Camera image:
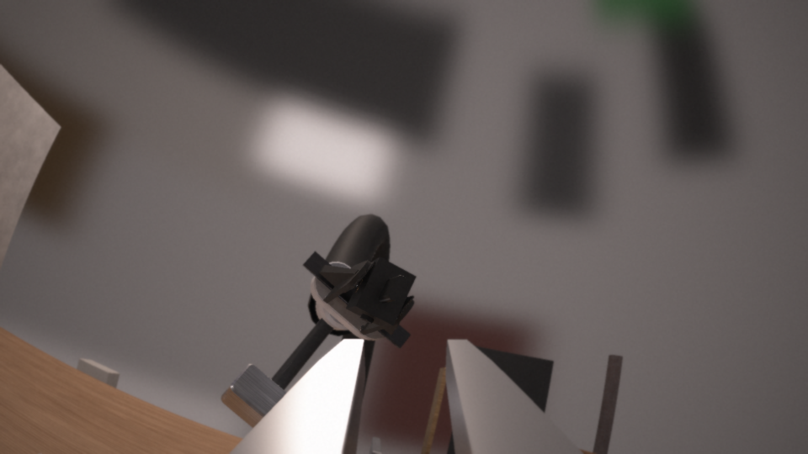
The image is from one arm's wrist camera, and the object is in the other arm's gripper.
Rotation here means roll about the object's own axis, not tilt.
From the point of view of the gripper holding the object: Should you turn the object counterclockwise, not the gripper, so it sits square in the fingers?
yes
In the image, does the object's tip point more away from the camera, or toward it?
toward
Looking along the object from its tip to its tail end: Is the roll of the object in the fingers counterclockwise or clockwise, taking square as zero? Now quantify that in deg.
counterclockwise, 13°
